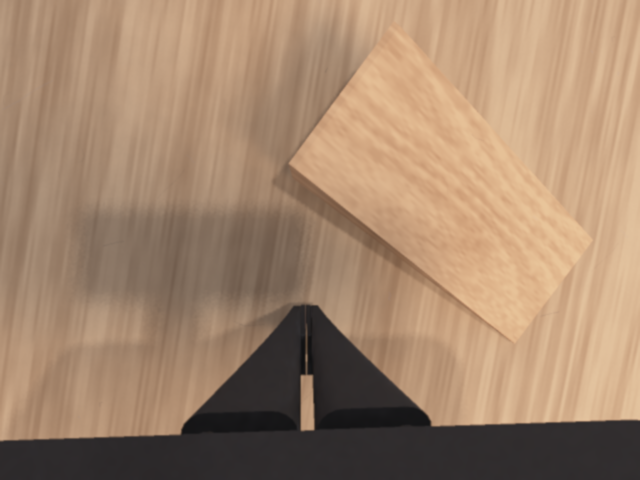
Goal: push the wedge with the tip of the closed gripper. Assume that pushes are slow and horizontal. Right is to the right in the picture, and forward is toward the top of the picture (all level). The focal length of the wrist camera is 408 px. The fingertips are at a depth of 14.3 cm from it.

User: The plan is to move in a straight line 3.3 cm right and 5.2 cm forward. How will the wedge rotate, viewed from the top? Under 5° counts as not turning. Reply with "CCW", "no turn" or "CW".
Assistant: CW

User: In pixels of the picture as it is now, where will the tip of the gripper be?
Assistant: (400, 173)

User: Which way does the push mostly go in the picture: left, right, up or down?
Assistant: up

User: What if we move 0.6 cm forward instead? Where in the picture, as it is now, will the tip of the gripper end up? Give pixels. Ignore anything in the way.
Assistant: (305, 305)

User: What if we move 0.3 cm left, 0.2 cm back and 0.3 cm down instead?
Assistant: (298, 325)

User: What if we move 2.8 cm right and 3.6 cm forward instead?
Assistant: (385, 220)

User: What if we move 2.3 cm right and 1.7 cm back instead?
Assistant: (372, 370)
